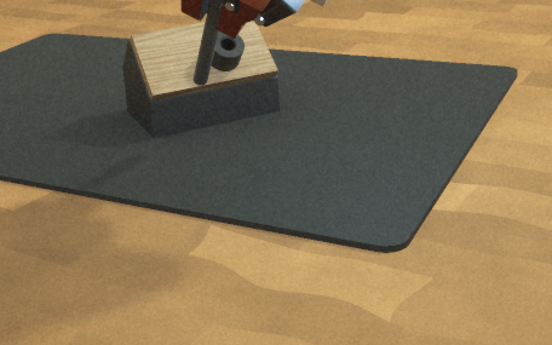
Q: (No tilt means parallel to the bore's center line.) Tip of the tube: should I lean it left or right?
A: Left.
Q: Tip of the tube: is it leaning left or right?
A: Right.
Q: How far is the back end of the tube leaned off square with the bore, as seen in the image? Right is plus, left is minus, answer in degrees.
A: -3°
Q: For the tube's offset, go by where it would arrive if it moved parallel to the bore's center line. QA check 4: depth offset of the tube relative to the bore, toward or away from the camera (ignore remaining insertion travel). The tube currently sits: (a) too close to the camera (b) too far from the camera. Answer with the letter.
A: a
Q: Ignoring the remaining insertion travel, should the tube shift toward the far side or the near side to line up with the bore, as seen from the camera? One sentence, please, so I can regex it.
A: It should shift toward the far side.
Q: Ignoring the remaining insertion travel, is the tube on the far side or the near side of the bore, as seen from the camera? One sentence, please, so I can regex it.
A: It is on the near side.
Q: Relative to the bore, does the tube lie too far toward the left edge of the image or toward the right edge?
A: It lies too far toward the left edge.
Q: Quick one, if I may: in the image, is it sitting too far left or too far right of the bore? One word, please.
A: left
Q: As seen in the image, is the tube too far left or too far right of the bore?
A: Too far left
